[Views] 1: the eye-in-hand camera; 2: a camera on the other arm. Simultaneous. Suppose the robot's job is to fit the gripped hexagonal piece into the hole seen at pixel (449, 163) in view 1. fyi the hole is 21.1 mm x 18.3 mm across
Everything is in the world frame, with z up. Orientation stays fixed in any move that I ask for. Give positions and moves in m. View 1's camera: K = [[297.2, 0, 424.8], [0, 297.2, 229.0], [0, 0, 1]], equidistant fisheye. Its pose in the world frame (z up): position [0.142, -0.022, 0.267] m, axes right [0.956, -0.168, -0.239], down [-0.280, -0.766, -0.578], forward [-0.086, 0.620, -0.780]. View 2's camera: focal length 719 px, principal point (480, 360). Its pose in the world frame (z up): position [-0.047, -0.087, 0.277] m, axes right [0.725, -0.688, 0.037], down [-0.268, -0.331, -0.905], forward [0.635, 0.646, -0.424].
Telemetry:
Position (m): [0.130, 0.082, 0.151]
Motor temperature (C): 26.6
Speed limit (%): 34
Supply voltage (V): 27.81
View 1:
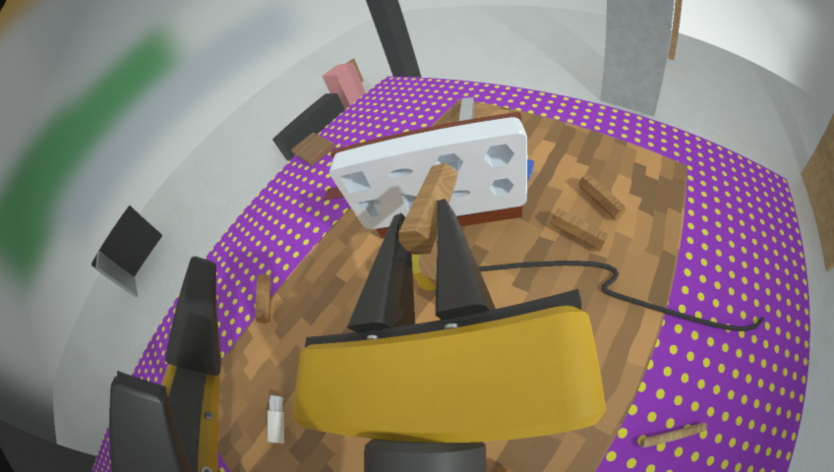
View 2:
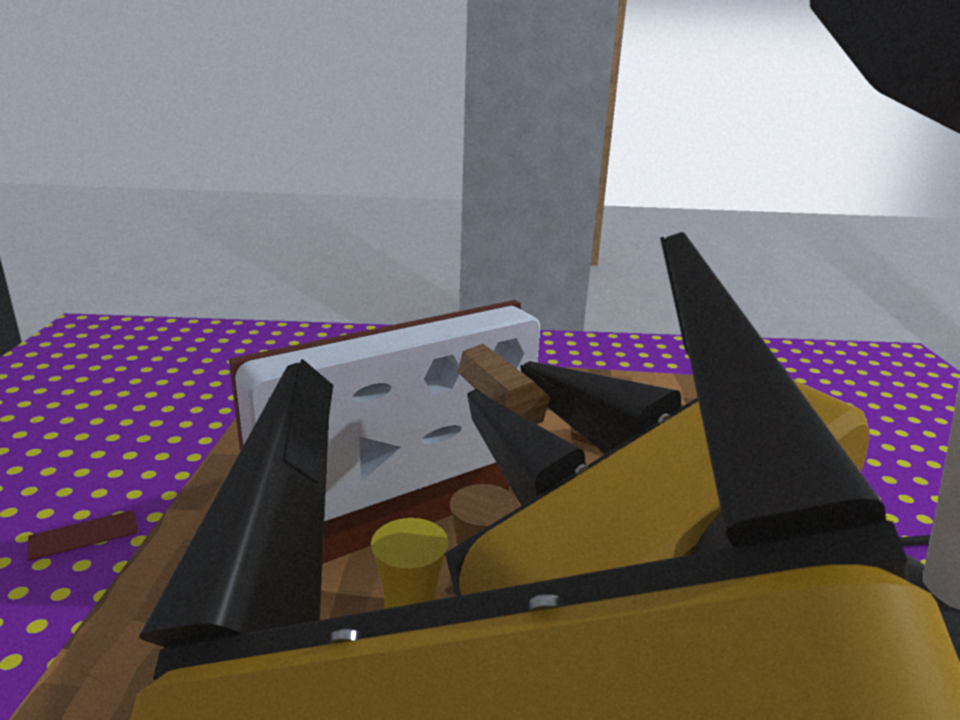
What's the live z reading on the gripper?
0.151 m
